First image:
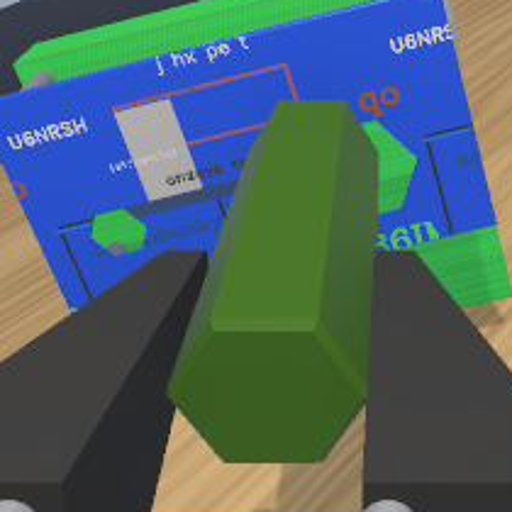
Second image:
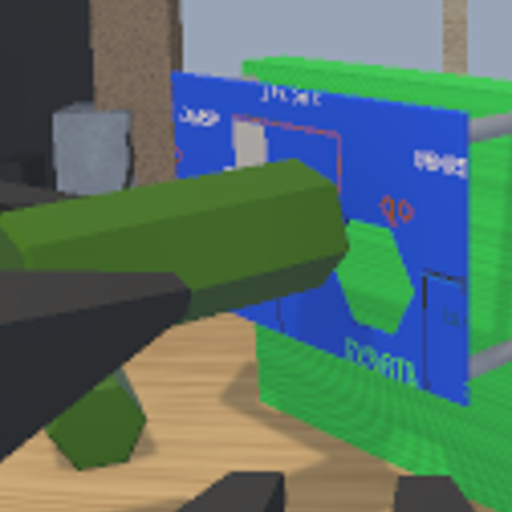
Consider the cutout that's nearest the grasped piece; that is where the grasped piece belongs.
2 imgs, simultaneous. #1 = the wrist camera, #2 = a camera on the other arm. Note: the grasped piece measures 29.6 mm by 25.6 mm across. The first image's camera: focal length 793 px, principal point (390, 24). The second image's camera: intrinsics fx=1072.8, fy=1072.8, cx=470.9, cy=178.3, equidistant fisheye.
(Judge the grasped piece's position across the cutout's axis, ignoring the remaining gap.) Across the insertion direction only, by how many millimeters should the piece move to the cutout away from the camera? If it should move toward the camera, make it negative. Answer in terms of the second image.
-1.2 mm
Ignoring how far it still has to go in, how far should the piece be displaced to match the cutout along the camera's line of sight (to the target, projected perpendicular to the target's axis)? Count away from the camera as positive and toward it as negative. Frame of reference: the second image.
-1.2 mm
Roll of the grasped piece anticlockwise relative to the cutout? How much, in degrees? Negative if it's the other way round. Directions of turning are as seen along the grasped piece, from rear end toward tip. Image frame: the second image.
-14.2
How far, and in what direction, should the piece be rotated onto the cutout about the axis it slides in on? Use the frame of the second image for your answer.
14.2 degrees counterclockwise
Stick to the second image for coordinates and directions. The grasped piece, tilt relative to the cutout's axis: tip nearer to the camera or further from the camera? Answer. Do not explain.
Nearer
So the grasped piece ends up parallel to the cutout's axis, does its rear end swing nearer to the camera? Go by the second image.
Yes
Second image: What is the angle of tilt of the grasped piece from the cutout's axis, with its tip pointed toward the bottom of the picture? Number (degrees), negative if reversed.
1.0
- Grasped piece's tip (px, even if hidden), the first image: (314, 150)
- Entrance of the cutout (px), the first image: (359, 174)
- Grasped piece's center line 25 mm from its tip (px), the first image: (303, 210)
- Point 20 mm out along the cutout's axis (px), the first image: (360, 219)
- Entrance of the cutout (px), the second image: (368, 277)
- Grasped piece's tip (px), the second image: (313, 221)
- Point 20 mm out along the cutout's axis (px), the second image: (301, 298)
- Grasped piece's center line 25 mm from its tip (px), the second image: (219, 242)
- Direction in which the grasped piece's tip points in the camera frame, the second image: [0.71, -0.16, 0.69]
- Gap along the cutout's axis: 10.3 mm
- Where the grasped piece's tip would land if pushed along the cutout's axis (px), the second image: (347, 212)
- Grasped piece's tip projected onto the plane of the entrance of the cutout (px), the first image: (316, 130)
